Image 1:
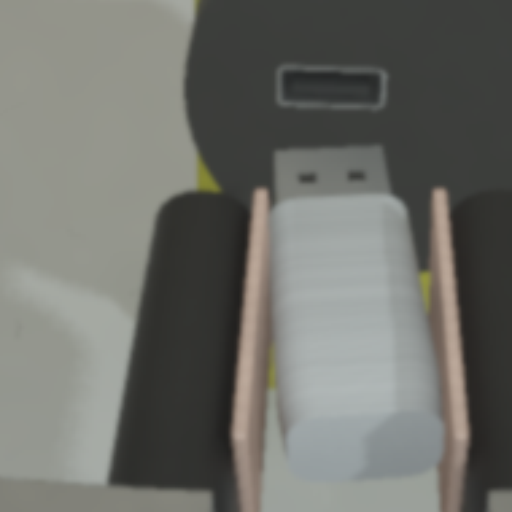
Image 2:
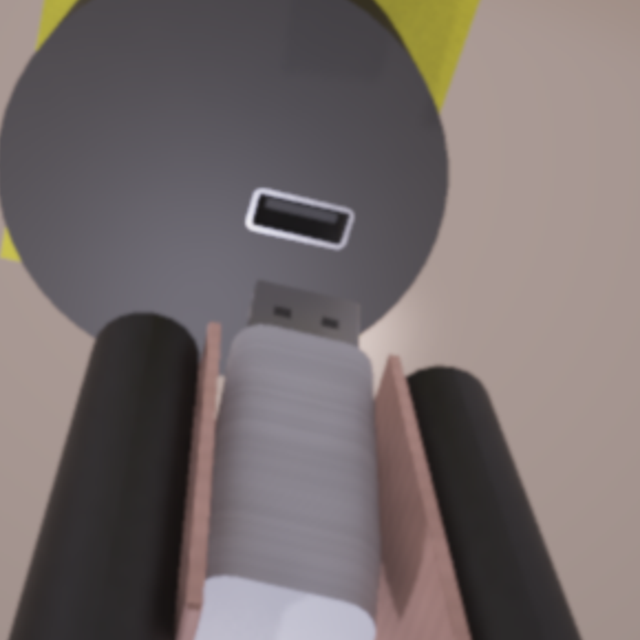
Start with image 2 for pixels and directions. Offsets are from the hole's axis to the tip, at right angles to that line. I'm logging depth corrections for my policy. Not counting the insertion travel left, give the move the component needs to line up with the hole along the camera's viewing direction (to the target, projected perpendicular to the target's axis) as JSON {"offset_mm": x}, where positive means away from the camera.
{"offset_mm": -2}
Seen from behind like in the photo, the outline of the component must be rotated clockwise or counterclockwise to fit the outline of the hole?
clockwise
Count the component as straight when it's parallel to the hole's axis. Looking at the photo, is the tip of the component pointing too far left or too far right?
It's pointing too far right.
